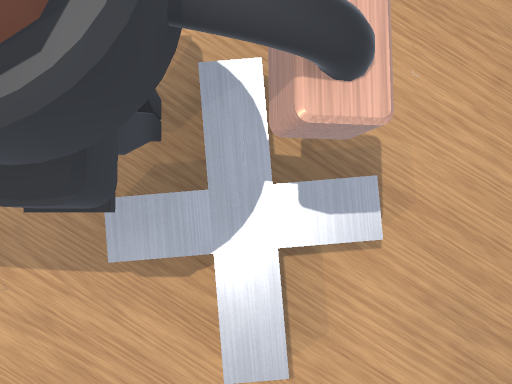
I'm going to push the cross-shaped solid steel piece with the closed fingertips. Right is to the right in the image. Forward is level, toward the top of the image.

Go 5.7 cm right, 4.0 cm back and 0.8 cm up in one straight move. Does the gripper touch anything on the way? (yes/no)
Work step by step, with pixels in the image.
Path of the gripper's tip: (149, 120) to (273, 206)
Height above the table: 1.0 cm to 1.8 cm
After 2.7 cm, a finger hits the cross-shaped solid steel piece at (203, 121).
Answer: yes
